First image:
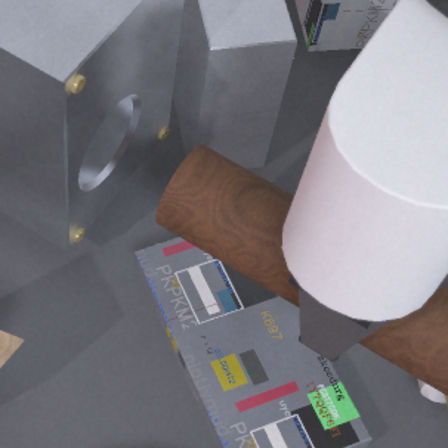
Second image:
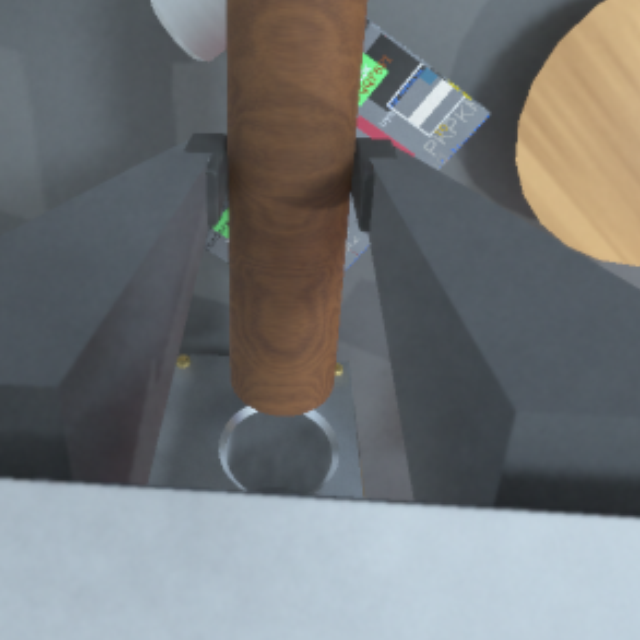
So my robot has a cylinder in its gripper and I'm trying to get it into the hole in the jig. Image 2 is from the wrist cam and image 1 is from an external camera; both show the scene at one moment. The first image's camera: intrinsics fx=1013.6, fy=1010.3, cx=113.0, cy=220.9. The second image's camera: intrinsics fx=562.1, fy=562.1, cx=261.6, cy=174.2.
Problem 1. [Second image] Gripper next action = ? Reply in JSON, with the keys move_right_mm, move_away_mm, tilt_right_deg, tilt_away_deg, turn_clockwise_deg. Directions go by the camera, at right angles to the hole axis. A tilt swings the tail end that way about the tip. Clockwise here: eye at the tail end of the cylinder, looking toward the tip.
{"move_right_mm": -0.2, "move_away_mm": 0.0, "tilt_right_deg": 0, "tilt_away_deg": 0, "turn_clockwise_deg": 0}
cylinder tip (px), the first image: (180, 184)
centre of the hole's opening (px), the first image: (110, 143)
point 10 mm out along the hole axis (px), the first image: (135, 157)
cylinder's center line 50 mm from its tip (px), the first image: (314, 261)
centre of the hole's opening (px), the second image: (279, 445)
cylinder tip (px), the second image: (282, 374)
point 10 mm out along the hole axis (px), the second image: (279, 421)
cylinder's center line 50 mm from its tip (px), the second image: (287, 223)
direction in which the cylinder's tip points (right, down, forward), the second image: [-0.02, 0.91, 0.40]
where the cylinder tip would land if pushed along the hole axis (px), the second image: (279, 445)
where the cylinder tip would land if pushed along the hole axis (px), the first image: (110, 144)
